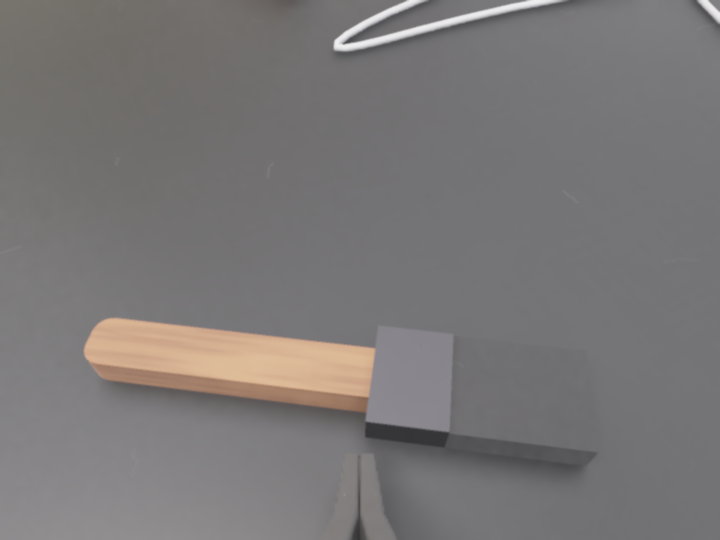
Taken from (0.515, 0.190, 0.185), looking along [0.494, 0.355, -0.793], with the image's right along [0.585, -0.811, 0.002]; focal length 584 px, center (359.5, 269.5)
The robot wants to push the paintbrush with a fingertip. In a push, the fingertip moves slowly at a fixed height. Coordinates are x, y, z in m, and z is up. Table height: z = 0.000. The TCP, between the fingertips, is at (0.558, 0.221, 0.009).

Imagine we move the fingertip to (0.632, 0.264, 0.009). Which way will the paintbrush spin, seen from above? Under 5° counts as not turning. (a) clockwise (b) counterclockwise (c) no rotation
b

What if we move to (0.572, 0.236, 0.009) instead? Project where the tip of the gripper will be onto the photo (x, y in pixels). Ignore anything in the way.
(348, 427)

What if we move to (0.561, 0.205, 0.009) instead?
(411, 515)

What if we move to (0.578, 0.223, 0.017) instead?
(391, 424)
